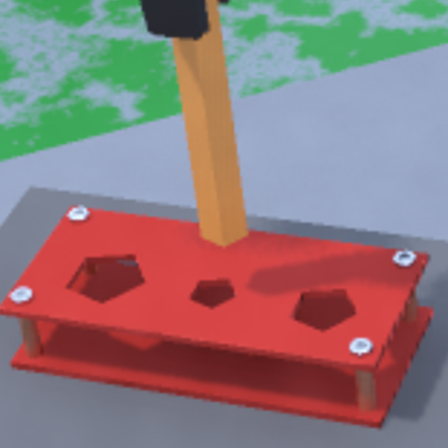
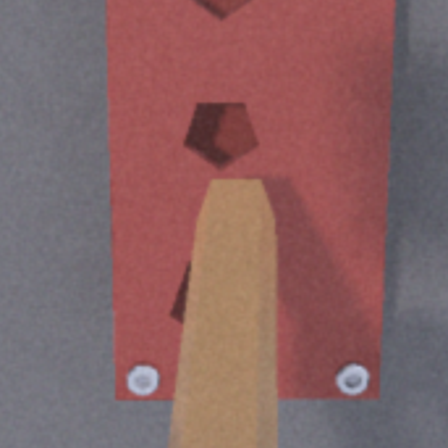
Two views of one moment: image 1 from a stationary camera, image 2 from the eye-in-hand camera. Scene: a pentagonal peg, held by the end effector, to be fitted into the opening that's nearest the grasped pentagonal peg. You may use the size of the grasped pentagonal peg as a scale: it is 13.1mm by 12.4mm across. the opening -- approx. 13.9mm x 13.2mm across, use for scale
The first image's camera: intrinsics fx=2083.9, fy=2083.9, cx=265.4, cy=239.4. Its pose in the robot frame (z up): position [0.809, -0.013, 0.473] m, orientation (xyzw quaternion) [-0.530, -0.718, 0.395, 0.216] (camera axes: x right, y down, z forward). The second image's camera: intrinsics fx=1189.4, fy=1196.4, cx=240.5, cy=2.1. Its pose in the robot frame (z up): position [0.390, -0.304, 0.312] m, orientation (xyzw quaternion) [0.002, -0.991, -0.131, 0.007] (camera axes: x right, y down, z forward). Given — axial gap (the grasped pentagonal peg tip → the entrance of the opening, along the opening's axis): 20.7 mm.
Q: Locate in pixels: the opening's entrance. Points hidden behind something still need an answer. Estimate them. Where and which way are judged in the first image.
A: (213, 292)

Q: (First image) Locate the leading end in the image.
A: (225, 231)

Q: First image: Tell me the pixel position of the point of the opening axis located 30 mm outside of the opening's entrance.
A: (199, 207)

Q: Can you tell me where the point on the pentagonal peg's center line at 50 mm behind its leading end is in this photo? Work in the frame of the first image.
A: (204, 84)

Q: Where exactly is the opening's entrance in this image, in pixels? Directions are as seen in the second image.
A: (220, 133)

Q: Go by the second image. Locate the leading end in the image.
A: (236, 210)

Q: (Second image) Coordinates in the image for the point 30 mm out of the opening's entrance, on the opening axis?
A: (220, 203)

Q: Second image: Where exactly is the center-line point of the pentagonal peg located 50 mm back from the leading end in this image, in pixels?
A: (225, 390)

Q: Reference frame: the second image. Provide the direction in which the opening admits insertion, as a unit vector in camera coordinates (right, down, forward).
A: [-0.01, -0.26, 0.97]

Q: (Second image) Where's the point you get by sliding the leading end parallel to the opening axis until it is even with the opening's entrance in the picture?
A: (235, 161)

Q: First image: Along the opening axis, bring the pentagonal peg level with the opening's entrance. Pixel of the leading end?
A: (234, 289)

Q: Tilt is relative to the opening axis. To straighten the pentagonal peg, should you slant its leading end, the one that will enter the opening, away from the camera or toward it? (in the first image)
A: toward

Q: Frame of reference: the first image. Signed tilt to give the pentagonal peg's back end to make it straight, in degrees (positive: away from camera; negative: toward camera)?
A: +3°

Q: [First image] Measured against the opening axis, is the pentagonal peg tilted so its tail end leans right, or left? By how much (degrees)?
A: 0°
